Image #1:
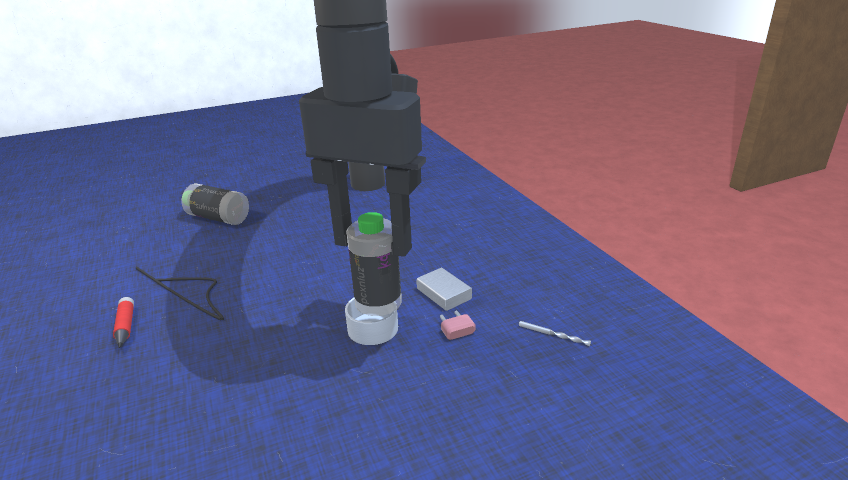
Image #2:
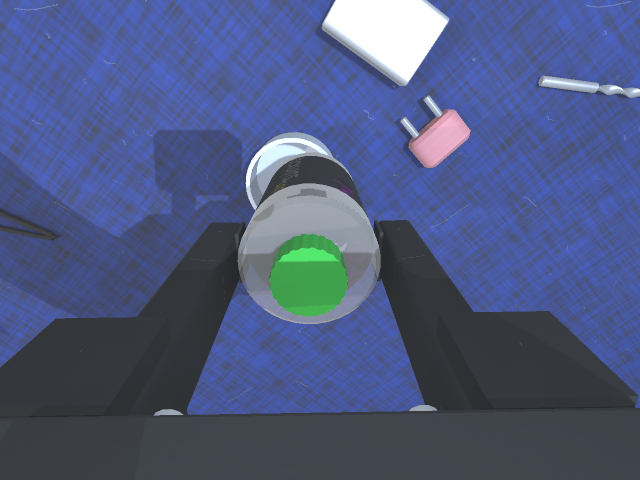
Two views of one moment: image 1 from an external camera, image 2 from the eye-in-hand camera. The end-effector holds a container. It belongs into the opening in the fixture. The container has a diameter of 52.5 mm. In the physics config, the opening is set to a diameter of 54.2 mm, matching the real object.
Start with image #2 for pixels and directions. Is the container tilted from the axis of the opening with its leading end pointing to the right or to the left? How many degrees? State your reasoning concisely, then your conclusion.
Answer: Leading end at [311, 195]
50 mm back along its center line: [310, 223]
If it were straight, that would be at [310, 223]
The difference has a component of 0.0 px to the left
At about 2.08 px/mm, that's 0.0 / 2.08 = 0.0 mm
Its back end leans asin(0.0 / 50) = 0° that way
=> 0 deg
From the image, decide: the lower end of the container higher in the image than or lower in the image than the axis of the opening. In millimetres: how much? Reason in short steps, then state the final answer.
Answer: Leading end at [311, 195], opening at [292, 186]
Gap along the axis ≈ 10.7 mm
Pushed straight in, it lands at [312, 190]
Its miss has a component of 4.7 px toward the bottom of the picture
Scale that way ≈ 1.54 px/mm
Offset = 4.7 / 1.54 = 3.1 mm
=> lower, 3.1 mm
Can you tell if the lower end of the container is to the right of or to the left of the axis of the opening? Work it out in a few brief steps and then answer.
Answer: Leading end at [311, 195], opening at [292, 186]
Gap along the axis ≈ 10.7 mm
Pushed straight in, it lands at [312, 190]
Its miss has a component of 19.2 px to the right
Scale that way ≈ 1.58 px/mm
Offset = 19.2 / 1.58 = 12.2 mm
=> right
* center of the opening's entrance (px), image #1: [370, 307]
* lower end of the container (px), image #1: [378, 303]
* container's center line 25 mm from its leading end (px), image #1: [376, 284]
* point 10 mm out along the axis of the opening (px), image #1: [370, 299]
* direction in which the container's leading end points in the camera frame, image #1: [0.04, 0.87, 0.50]
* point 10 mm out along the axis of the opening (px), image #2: [291, 190]
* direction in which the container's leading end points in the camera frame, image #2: [-0.01, -0.38, 0.92]
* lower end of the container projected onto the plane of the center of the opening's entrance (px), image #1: [379, 310]
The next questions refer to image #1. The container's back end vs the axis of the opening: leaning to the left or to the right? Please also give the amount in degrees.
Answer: 0 deg
